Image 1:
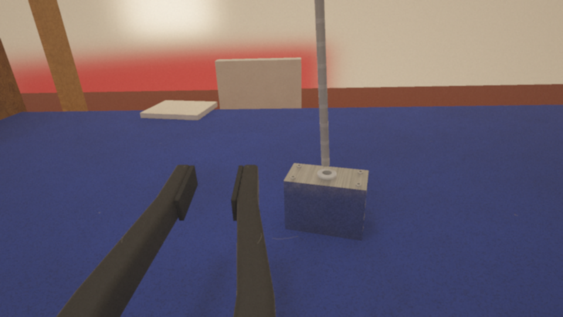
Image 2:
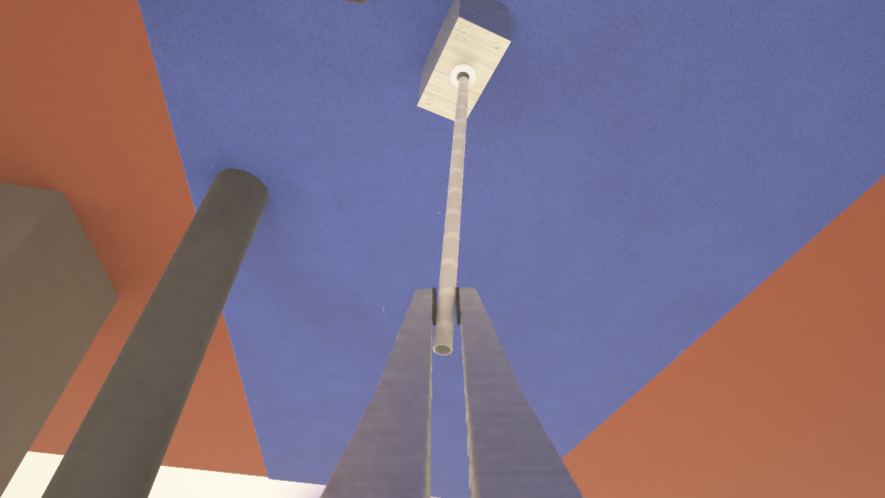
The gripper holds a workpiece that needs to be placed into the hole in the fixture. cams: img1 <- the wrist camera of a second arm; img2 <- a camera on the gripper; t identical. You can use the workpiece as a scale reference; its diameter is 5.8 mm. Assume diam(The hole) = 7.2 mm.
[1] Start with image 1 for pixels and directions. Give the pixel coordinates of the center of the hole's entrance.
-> (327, 172)
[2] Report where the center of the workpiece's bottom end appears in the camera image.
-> (325, 164)
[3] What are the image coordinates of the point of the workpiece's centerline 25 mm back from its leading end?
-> (324, 132)
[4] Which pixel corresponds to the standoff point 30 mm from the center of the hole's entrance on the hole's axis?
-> (328, 133)
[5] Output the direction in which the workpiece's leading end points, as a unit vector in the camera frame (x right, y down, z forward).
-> [0.09, 0.89, 0.44]
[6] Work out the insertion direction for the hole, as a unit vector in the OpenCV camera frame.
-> [0.03, 0.91, 0.42]
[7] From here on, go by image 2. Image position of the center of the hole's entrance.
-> (463, 77)
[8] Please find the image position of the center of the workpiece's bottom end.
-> (463, 81)
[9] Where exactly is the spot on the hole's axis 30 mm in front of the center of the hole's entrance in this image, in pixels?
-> (461, 108)
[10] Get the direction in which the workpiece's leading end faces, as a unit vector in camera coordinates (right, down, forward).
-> [0.07, -0.70, 0.71]
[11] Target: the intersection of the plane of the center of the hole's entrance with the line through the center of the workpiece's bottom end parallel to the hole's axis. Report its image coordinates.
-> (463, 75)
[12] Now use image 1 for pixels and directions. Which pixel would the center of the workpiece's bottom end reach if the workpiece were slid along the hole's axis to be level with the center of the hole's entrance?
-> (325, 172)
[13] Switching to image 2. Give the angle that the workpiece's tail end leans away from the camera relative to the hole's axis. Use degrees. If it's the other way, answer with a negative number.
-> -3.8
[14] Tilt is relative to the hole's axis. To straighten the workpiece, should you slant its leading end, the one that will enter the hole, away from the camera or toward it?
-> toward
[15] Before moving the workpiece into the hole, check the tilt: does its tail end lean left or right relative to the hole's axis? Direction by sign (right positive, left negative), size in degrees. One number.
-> -1.0
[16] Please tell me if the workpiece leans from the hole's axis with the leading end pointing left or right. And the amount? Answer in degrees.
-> 1.0 deg right
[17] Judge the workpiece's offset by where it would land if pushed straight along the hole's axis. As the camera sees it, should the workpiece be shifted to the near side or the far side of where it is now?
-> the far side
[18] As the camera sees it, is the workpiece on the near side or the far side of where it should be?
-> the near side
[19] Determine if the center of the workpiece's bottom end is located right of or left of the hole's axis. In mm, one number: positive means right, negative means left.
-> 0
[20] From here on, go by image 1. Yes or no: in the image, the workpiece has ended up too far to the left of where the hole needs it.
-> Yes
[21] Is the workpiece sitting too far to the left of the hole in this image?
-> Yes
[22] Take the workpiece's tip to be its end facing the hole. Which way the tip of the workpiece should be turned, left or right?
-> It should be turned to the left.
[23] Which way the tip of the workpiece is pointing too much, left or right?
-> It points too much to the right.
